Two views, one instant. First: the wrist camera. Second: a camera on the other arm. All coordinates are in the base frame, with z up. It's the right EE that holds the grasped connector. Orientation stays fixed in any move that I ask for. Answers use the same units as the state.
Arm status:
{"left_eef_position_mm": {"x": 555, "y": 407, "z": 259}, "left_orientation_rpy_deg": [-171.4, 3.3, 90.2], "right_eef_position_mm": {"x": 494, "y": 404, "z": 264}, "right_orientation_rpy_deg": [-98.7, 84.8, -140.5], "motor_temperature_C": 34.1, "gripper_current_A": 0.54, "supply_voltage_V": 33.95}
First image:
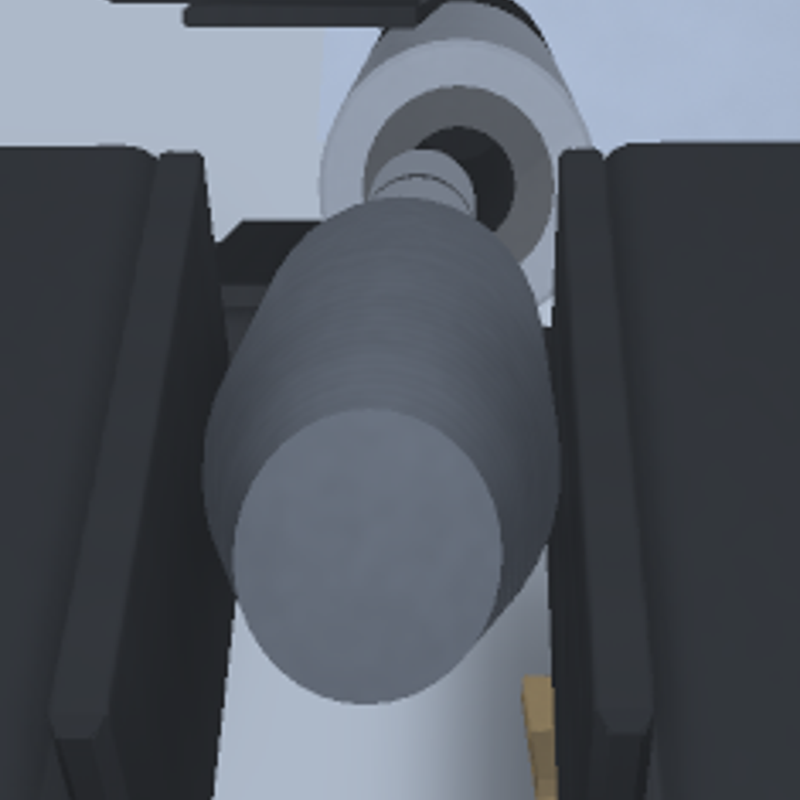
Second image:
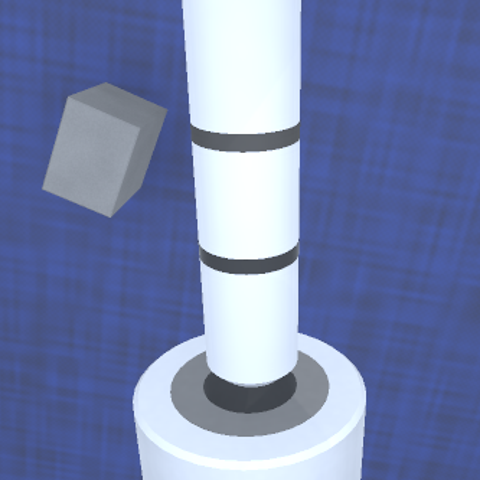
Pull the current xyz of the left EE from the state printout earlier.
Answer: {"x": 555, "y": 407, "z": 259}
